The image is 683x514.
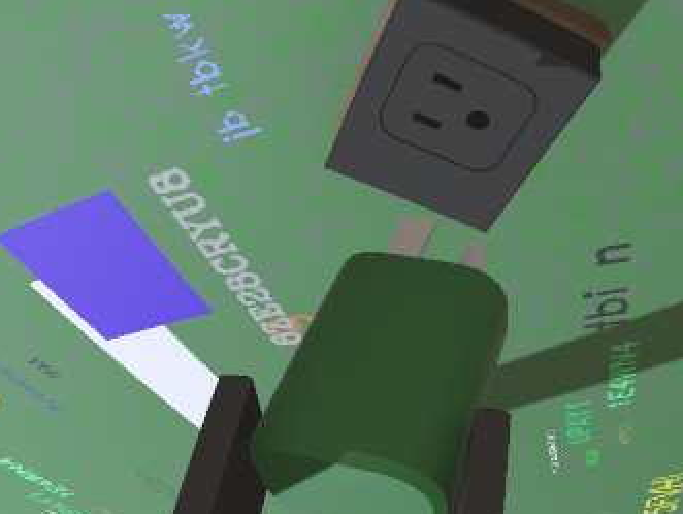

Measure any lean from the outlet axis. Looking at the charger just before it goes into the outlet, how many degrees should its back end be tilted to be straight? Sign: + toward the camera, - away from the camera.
-2°
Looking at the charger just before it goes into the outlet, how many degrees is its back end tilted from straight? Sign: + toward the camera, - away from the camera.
+2°
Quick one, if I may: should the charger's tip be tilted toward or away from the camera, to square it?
Toward
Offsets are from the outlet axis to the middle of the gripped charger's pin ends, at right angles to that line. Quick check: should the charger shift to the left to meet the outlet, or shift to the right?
It should shift to the left.
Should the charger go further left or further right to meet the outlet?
left
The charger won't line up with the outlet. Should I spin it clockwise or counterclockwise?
Spin it 27° clockwise.
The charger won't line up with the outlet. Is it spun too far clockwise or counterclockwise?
It's spun 27° too far counterclockwise.
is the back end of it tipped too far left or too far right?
left
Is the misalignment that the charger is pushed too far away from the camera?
Yes
